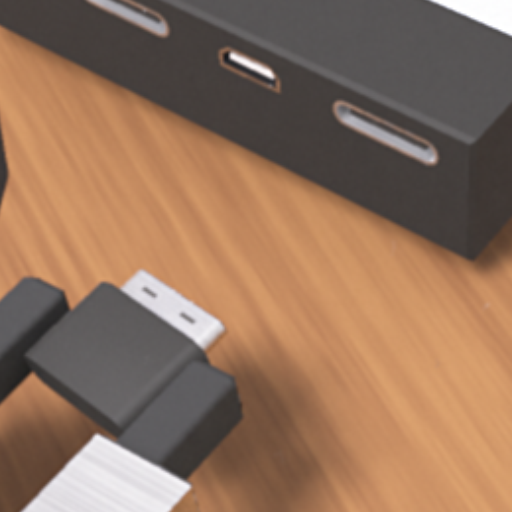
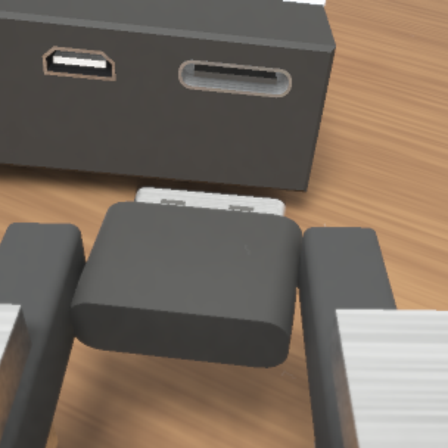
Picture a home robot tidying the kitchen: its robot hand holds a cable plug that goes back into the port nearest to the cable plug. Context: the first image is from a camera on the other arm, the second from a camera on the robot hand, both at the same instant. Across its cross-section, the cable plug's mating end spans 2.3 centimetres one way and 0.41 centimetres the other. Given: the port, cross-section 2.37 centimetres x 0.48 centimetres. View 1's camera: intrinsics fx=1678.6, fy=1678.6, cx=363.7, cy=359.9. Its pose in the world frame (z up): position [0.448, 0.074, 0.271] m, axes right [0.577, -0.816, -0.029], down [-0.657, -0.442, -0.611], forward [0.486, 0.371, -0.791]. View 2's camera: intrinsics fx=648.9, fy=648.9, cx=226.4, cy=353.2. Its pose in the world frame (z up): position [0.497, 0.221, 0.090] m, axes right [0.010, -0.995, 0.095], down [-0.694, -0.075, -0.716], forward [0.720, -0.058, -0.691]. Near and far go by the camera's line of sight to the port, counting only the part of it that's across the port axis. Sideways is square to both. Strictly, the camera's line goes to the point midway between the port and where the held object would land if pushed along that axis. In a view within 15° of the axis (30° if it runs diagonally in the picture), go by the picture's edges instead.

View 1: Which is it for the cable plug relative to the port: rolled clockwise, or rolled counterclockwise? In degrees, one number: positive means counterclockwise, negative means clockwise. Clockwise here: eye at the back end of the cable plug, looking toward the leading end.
5
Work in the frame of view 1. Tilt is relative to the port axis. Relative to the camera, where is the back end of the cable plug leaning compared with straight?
Away from the camera
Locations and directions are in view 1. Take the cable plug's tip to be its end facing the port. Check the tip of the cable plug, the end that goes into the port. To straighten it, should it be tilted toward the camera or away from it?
Away from it
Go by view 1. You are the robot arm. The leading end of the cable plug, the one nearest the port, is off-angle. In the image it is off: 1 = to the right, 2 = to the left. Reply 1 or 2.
1
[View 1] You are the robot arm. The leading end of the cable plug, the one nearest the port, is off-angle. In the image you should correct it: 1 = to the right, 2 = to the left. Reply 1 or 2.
2
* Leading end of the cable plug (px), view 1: [183, 300]
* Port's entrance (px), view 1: [385, 132]
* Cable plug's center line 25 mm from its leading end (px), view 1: [85, 395]
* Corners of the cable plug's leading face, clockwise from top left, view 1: [138, 265], [223, 323], [229, 336], [145, 279]
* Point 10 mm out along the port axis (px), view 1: [355, 162]
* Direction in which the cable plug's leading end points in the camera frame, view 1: [0.66, -0.68, 0.32]
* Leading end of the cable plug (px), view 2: [210, 203]
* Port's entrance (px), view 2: [235, 79]
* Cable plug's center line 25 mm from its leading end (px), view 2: [180, 326]
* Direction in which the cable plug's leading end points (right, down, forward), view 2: [0.14, -0.77, 0.62]
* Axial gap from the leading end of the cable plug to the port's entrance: 58 mm
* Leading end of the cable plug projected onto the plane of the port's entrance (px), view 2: [218, 61]
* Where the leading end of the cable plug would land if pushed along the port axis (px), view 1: [368, 112]
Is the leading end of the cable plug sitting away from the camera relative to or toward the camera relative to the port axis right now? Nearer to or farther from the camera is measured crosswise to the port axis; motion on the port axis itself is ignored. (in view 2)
Toward
